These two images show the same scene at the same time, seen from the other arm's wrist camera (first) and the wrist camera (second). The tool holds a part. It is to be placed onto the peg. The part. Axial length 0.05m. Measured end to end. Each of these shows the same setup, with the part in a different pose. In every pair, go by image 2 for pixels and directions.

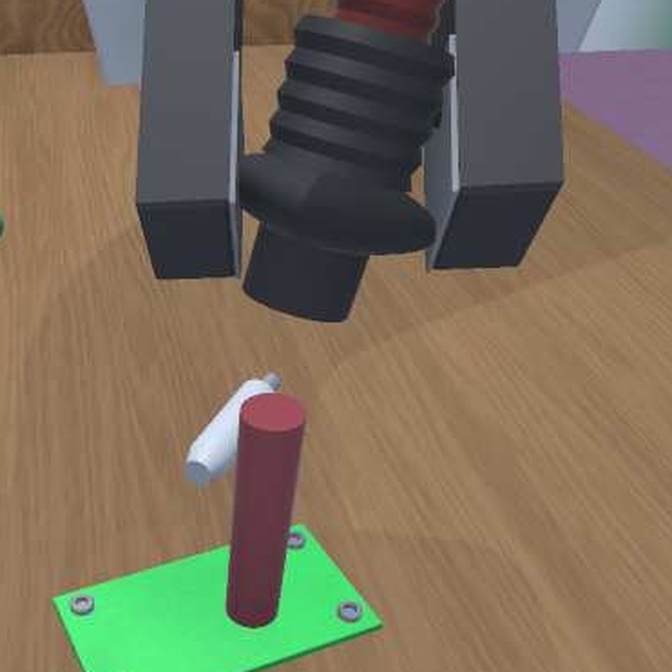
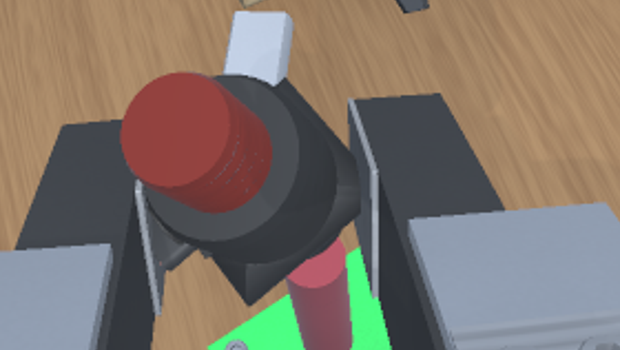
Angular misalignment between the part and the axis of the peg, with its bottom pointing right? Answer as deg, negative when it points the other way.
+13
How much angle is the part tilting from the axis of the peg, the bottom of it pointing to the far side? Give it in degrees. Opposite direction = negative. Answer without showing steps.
+13
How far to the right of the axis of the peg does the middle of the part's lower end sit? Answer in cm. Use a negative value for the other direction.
-0.1
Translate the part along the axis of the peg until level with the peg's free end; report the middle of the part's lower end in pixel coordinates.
[305, 256]

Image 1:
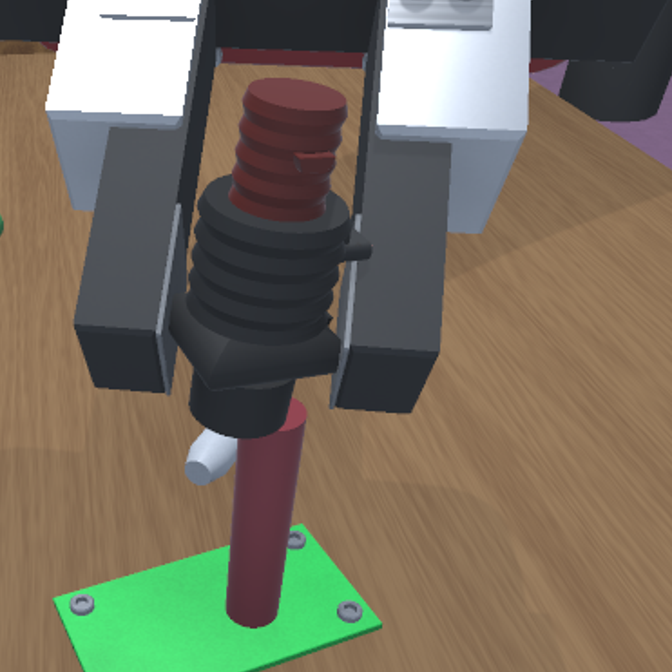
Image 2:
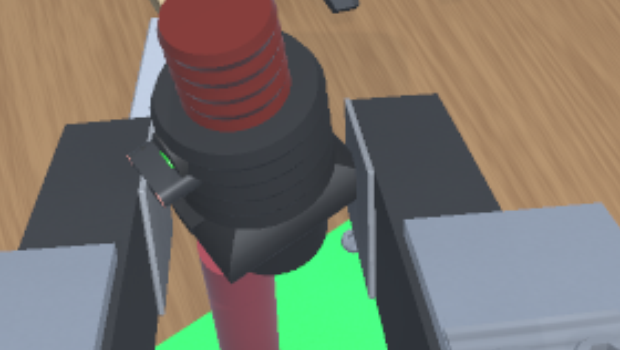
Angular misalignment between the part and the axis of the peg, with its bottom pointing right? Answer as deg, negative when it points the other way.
+6
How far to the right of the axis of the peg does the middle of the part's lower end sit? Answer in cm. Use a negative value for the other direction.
+0.6
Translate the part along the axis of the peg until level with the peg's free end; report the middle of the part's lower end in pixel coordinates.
[273, 230]
